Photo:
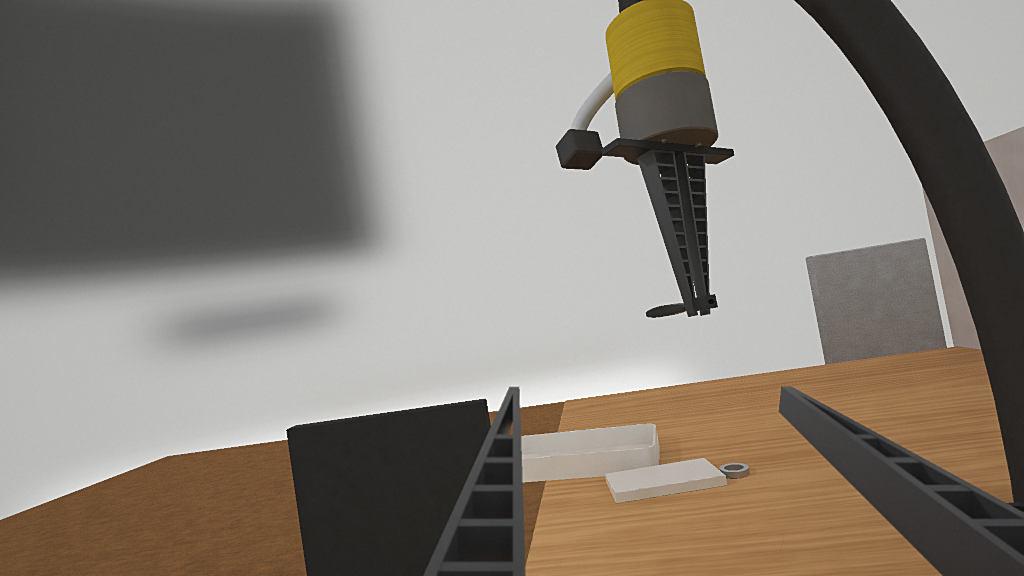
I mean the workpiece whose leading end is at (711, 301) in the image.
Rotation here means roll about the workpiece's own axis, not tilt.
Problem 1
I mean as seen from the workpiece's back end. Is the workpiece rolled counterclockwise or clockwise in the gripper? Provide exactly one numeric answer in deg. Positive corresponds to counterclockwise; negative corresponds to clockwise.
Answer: -3.2
